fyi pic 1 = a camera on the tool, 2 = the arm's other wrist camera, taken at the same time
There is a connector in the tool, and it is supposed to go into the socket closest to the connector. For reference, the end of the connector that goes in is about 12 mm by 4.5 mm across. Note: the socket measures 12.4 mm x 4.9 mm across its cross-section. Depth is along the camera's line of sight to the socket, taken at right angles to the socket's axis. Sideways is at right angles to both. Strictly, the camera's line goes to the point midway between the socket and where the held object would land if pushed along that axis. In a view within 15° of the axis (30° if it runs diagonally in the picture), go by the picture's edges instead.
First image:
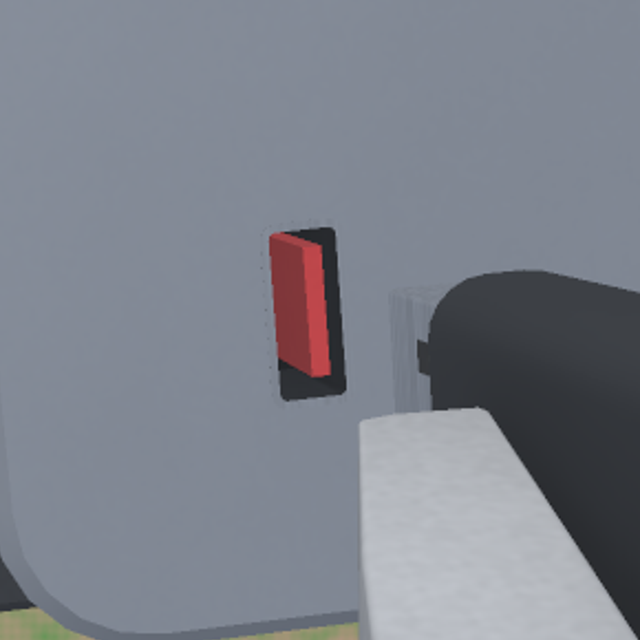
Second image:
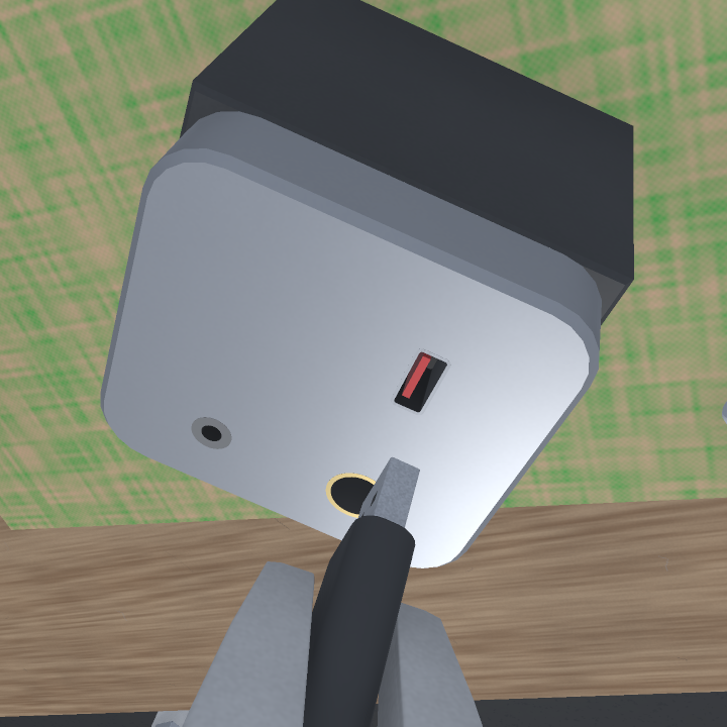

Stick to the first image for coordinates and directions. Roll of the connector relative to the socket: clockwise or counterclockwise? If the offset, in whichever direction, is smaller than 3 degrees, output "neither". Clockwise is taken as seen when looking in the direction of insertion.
neither
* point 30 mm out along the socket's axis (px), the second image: (380, 517)
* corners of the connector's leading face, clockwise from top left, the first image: (386, 288), (460, 281), (471, 478), (398, 485)
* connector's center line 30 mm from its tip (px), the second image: (336, 671)
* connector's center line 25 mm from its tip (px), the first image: (617, 464)
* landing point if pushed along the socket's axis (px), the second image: (421, 379)
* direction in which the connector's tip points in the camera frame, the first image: [-0.05, -0.13, 0.99]
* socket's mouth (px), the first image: (307, 314)
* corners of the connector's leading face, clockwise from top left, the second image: (391, 455), (421, 468), (389, 515), (362, 503)
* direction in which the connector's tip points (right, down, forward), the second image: [0.24, -0.62, 0.74]
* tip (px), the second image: (390, 486)
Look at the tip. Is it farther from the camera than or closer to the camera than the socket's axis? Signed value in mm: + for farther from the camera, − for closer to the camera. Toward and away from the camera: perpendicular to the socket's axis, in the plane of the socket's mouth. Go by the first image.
+0.4
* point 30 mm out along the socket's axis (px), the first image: (461, 385)
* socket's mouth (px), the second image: (419, 382)
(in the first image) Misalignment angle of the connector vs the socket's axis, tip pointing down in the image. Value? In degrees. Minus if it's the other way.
+1
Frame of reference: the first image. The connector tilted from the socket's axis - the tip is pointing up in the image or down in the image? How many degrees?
down, 1 degree
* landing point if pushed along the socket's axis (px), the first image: (308, 326)
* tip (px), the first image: (429, 384)
